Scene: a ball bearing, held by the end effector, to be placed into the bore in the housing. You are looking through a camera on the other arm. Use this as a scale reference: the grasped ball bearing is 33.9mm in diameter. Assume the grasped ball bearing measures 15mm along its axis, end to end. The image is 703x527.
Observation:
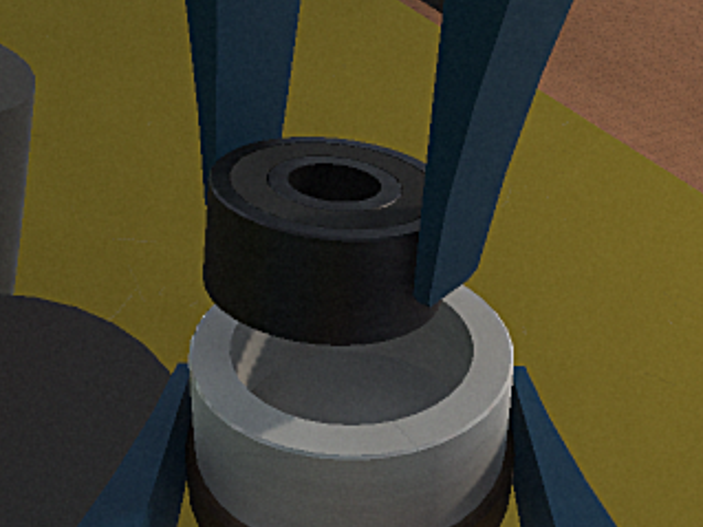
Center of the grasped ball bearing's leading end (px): (323, 279)
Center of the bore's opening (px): (352, 341)
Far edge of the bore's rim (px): (351, 274)
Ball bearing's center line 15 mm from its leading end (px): (334, 182)
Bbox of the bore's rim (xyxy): [229, 275, 473, 424]
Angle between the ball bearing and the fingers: 0°
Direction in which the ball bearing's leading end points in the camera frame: [-0.12, 0.93, 0.36]
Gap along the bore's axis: 0.0083 m
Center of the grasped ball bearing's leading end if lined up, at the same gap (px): (352, 293)
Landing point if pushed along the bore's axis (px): (323, 327)

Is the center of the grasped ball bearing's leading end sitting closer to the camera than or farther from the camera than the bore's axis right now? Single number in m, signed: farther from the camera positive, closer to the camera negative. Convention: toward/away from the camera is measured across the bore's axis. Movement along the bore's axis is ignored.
0.0034

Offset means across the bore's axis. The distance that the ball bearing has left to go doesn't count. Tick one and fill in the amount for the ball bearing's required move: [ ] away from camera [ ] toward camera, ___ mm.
Toward camera, 3.4 mm

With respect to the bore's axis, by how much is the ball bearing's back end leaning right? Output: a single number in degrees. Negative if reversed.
6

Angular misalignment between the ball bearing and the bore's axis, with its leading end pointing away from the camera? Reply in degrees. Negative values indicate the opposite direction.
-4
